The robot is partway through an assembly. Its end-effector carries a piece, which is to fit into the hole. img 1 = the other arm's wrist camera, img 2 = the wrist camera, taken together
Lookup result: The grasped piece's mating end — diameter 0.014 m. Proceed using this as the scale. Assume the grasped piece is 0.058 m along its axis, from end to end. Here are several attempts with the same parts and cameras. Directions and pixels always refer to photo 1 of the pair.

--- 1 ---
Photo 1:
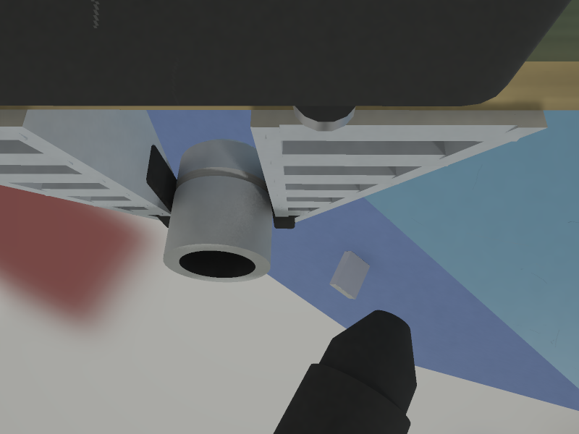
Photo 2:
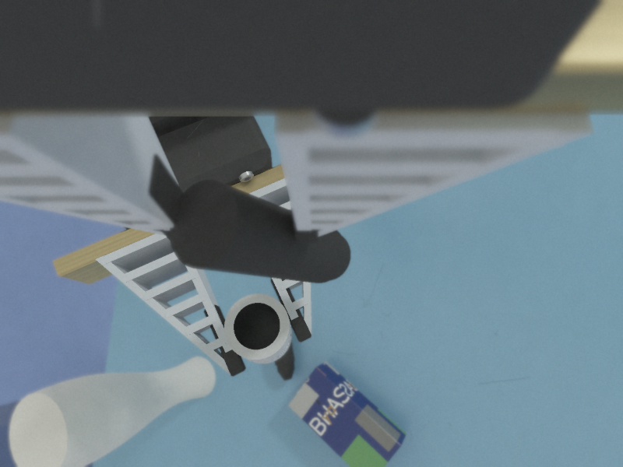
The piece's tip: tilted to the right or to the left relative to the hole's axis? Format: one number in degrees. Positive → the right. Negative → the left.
30

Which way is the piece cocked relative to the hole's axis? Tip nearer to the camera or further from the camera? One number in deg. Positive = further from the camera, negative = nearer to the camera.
5

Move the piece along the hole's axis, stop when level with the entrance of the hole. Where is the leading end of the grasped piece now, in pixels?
(383, 256)

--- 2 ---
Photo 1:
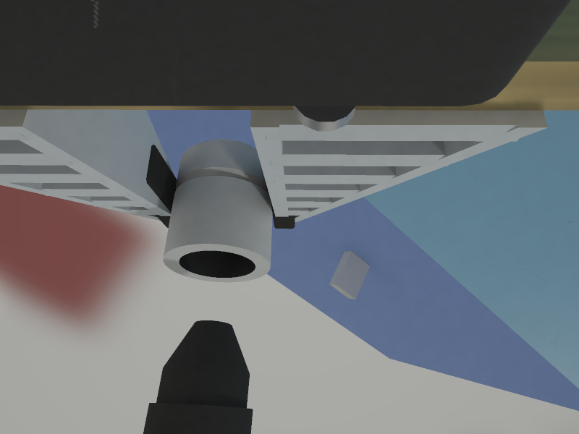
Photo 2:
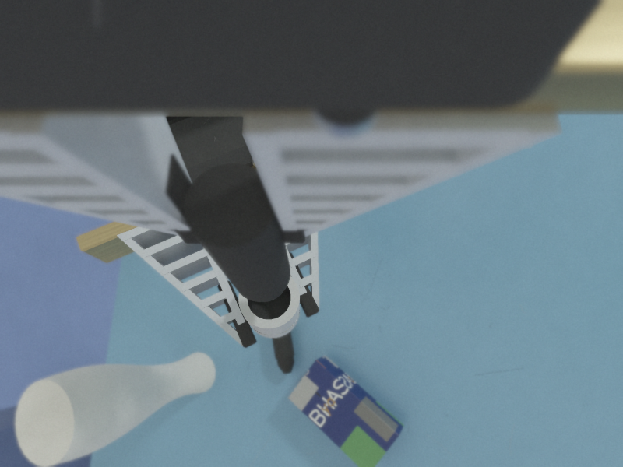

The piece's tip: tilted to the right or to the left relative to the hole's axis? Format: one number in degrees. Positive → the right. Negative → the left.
2

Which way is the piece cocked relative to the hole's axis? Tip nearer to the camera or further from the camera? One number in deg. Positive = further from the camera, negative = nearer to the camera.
0

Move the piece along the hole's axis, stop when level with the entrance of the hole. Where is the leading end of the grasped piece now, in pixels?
(220, 262)

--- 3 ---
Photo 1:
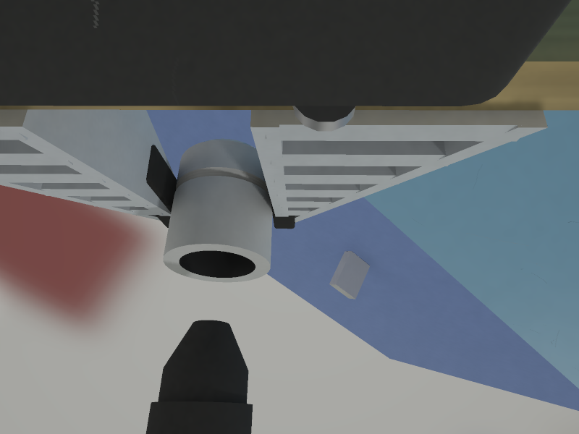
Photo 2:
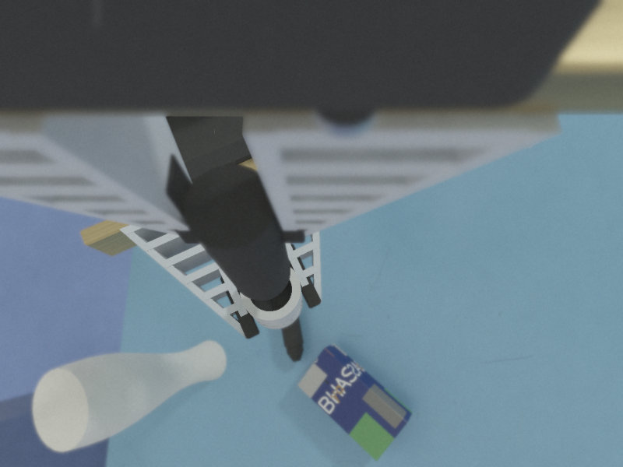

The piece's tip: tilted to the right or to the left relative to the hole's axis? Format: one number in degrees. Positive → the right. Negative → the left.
0

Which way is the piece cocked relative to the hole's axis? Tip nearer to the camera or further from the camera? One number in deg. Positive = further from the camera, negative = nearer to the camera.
0

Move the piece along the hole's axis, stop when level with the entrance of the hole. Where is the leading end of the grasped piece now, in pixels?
(217, 265)

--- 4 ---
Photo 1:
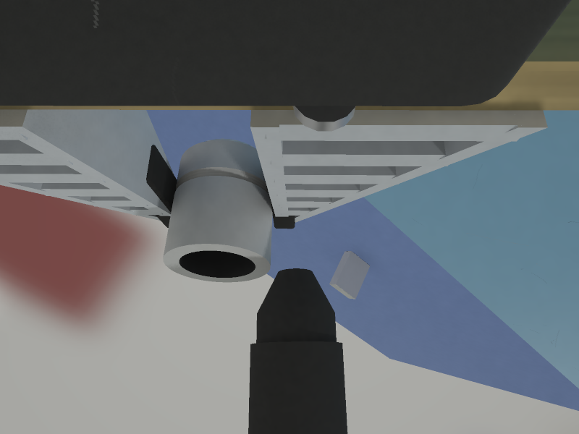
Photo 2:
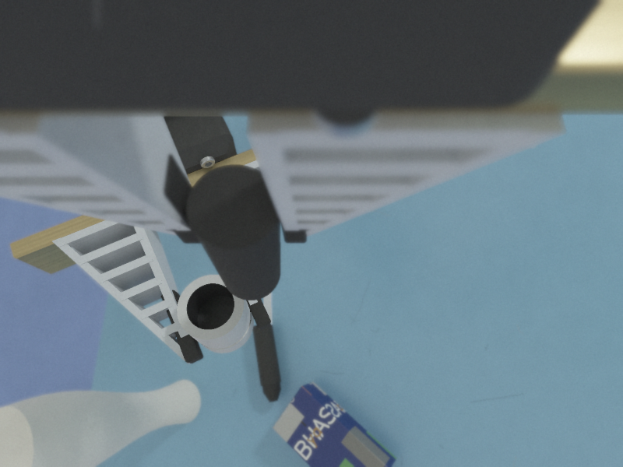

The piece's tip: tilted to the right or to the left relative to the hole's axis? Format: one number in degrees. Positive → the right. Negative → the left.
-2

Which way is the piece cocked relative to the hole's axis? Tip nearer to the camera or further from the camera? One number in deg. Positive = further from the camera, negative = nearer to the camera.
-7

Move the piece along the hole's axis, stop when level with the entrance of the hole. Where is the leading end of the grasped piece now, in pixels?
(295, 265)

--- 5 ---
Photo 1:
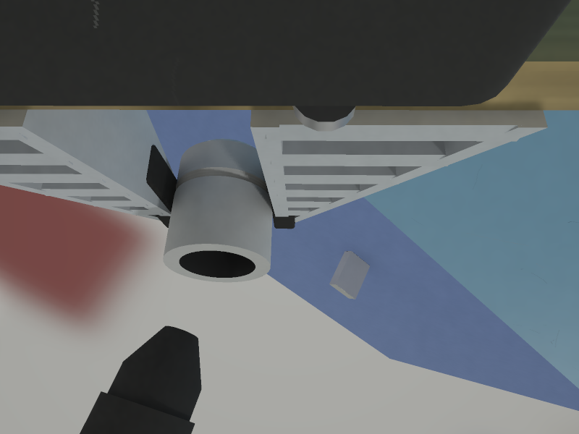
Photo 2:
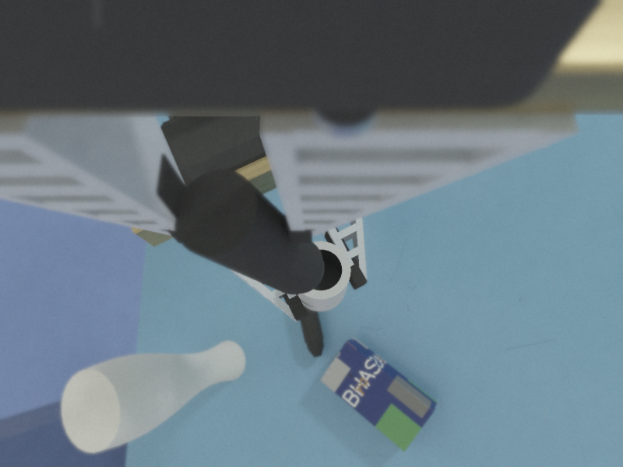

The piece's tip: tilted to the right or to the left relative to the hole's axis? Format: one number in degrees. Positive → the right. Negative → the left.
16

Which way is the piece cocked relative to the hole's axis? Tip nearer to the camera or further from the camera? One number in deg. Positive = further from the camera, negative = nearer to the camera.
0

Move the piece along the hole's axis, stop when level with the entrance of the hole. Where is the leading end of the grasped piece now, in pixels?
(190, 269)

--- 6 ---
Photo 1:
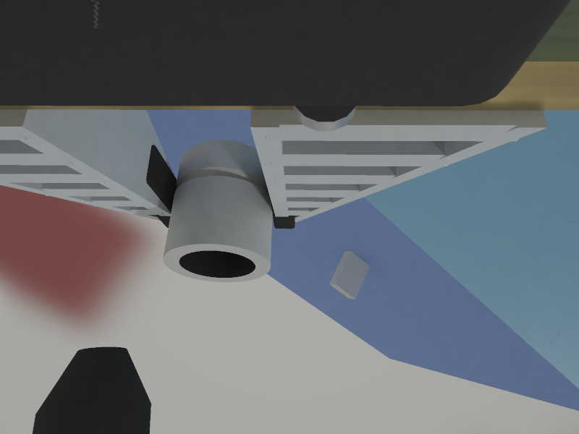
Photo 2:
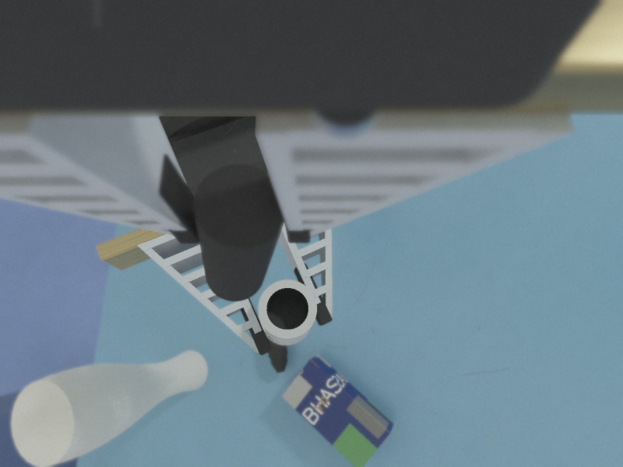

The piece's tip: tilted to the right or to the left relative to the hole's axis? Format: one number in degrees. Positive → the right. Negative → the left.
-7

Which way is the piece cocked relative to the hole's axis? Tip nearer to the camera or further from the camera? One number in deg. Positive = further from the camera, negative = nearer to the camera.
-1

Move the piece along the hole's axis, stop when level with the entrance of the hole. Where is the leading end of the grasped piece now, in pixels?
(128, 241)
